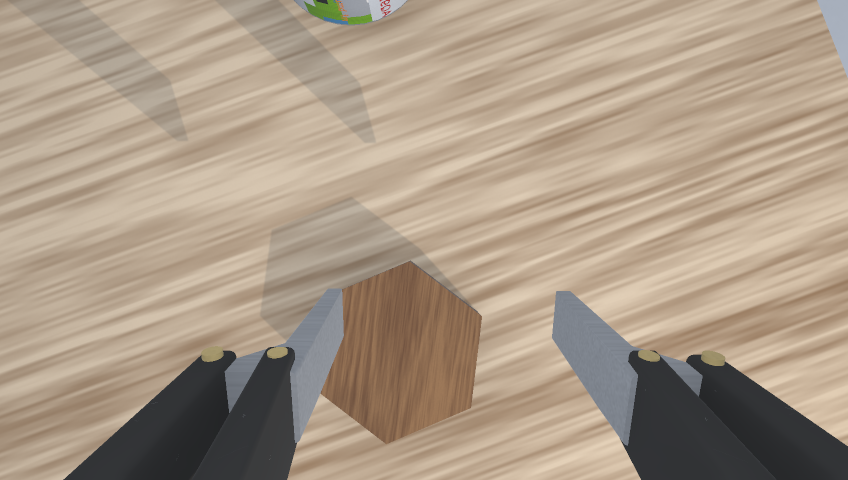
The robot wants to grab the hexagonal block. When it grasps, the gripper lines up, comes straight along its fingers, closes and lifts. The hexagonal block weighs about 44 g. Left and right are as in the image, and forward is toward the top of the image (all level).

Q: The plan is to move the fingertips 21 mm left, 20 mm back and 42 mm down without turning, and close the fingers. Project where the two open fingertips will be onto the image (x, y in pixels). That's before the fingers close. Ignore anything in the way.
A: (315, 343) and (480, 345)

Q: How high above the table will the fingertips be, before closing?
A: 8 mm

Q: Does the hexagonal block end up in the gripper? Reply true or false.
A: true

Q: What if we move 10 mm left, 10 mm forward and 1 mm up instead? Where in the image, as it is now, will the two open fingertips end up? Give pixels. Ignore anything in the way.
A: (315, 284) and (528, 287)

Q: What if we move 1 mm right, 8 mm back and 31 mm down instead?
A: (358, 321) and (533, 323)

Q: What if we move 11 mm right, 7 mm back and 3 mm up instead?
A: (372, 333) and (587, 335)

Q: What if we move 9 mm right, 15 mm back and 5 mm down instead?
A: (369, 350) and (573, 352)

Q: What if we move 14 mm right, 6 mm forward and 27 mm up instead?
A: (373, 304) and (630, 307)

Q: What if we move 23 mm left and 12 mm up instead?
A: (267, 318) and (497, 320)
